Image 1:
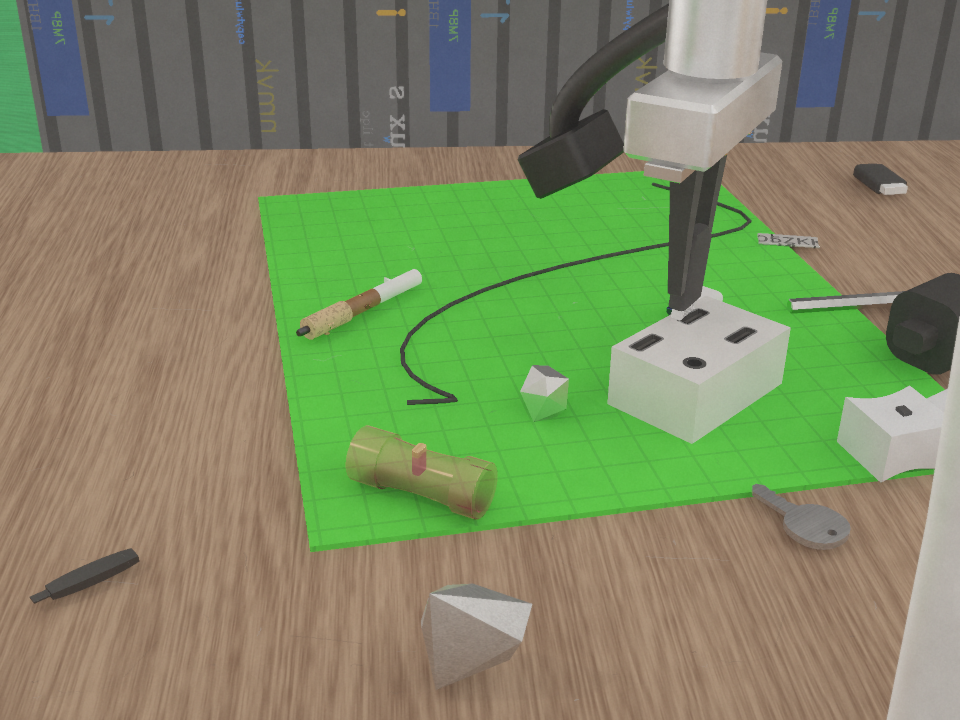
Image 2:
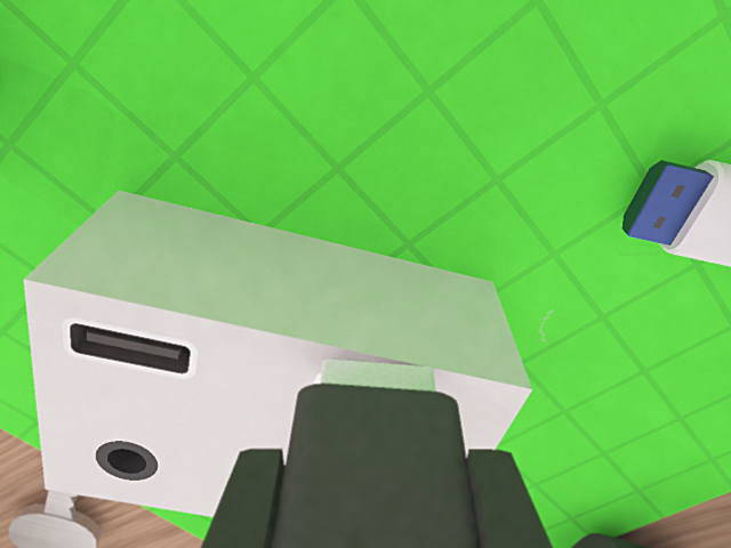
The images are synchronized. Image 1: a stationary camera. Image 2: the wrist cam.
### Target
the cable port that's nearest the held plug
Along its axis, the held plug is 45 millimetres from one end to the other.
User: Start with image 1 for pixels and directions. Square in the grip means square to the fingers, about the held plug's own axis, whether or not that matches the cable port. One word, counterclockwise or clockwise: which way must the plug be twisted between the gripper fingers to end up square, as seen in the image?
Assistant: counterclockwise

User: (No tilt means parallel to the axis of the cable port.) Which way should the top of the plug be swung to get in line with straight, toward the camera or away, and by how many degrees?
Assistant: Away from the camera, 2°

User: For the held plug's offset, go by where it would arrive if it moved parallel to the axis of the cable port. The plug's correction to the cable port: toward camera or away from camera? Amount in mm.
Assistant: Toward camera, 2.3 mm.

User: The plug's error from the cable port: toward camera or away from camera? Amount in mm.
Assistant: Away from camera, 2.3 mm.

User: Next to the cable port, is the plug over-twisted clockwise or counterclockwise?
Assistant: counterclockwise

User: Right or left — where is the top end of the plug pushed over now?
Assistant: It is pushed over to the right.

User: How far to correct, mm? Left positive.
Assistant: -5.3 mm

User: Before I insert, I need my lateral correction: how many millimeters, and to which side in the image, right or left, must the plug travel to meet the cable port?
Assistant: 5.3 mm, right
